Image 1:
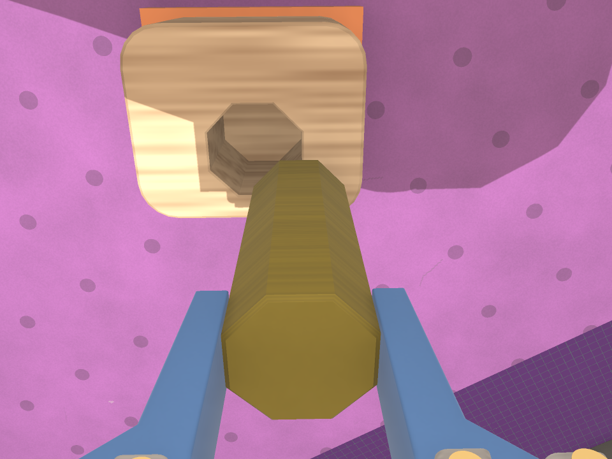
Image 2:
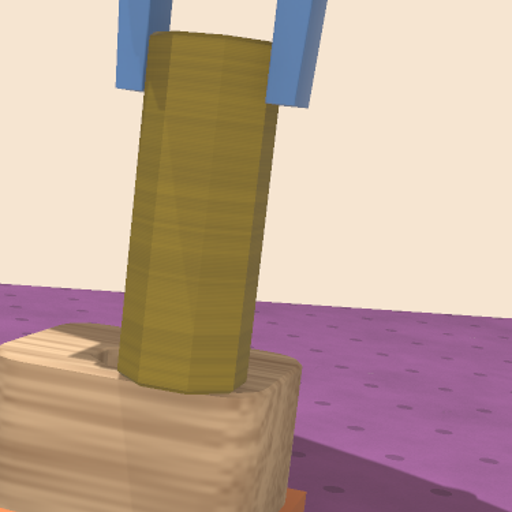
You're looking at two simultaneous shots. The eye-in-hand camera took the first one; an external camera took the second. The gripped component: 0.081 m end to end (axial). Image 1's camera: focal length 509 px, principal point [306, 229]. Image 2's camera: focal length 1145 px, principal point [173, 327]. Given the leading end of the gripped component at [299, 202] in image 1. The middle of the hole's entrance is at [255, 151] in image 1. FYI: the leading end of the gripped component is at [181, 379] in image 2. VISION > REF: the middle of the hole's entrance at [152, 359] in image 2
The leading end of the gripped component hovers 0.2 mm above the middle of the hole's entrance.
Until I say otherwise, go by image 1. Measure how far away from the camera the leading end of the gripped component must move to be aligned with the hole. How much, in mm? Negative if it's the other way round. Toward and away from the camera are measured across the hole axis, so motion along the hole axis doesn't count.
-15.3
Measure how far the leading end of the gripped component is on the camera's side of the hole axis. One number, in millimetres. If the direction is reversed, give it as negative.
-15.3
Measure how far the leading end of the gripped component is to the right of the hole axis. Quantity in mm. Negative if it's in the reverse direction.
15.8
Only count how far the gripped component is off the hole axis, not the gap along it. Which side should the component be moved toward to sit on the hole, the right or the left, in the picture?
left
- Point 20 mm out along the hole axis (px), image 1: [249, 172]
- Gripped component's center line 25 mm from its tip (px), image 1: [299, 234]
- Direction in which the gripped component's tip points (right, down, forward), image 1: [-0.02, -0.42, 0.91]
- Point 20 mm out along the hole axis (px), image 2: [160, 284]
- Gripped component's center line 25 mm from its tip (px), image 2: [192, 278]
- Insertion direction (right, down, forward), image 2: [-0.10, 0.98, 0.18]
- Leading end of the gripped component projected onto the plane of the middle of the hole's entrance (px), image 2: [181, 380]
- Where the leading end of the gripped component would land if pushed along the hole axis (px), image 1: [299, 201]
